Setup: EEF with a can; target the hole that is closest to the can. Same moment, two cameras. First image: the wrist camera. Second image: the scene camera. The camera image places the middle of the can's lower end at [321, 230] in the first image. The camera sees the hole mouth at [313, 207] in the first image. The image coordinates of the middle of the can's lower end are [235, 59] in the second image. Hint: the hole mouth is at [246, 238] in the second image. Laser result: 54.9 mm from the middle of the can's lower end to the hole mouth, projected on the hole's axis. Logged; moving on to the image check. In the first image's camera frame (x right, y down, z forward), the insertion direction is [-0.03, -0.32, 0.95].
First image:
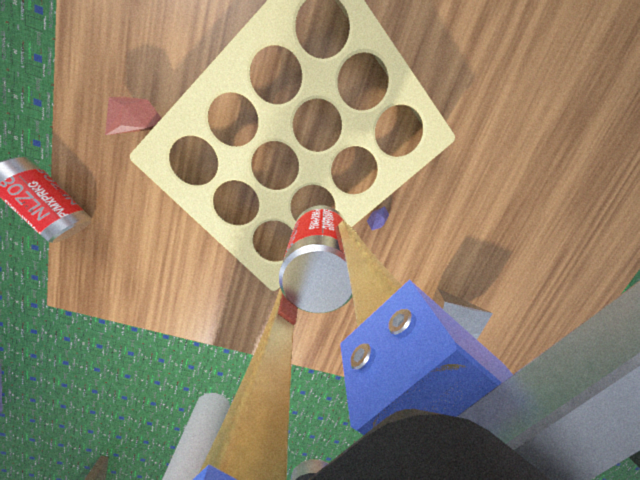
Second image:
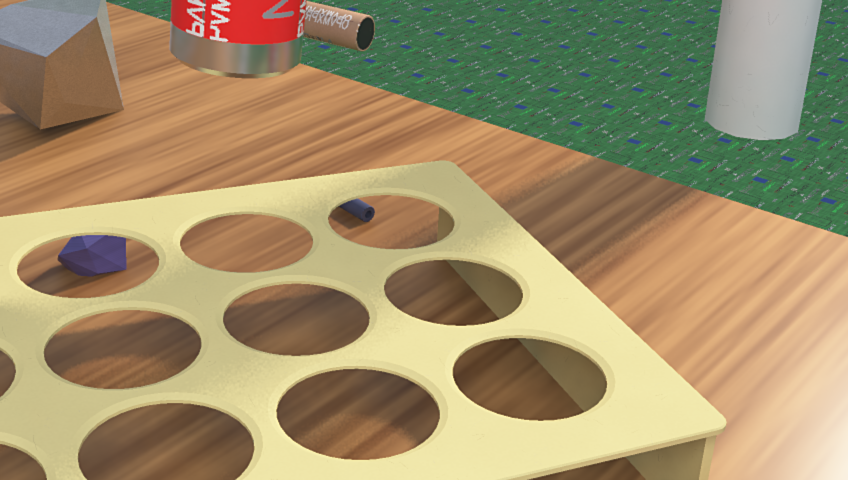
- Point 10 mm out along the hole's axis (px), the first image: [313, 210]
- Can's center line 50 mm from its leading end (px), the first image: [319, 263]
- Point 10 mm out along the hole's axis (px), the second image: [246, 208]
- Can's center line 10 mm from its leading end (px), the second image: [237, 26]
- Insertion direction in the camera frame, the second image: [-0.05, 0.89, 0.45]
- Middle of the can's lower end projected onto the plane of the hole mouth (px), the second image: [237, 228]
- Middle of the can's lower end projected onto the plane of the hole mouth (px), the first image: [319, 213]

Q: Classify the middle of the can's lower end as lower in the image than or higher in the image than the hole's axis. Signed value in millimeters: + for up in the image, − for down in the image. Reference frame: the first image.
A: -4.8

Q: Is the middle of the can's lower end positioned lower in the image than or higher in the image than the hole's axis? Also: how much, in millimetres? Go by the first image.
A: Lower, 4.8 mm

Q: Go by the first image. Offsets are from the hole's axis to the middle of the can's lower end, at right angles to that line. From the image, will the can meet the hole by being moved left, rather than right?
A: Yes

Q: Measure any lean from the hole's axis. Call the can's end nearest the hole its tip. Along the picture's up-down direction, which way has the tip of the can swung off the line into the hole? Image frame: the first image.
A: Upward

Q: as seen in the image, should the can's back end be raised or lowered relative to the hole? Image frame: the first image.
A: it should be raised.

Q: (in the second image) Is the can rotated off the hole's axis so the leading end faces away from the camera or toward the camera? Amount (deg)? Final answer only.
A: Toward, 2°
